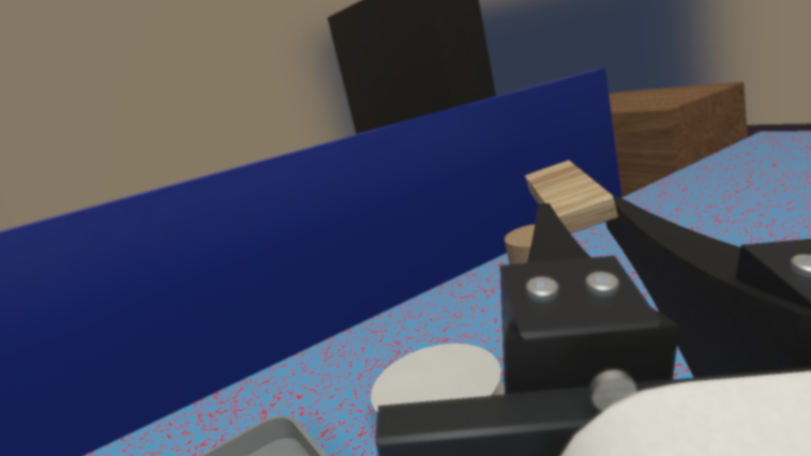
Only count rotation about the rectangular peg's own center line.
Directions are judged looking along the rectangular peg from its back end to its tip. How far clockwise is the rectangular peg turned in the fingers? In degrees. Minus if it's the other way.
-15.2
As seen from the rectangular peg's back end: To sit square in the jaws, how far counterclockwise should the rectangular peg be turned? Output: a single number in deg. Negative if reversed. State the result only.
-15.2
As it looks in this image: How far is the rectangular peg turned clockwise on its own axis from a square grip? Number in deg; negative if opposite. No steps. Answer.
-15.2
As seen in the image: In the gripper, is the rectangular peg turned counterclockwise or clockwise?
counterclockwise
